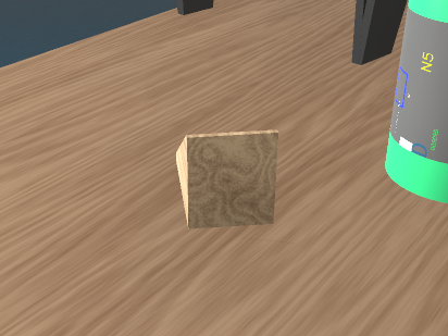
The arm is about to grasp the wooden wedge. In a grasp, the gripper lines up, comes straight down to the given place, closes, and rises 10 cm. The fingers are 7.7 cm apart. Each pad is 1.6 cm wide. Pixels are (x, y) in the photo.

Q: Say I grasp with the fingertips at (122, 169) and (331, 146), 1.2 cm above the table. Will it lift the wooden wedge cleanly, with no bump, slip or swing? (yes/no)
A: yes
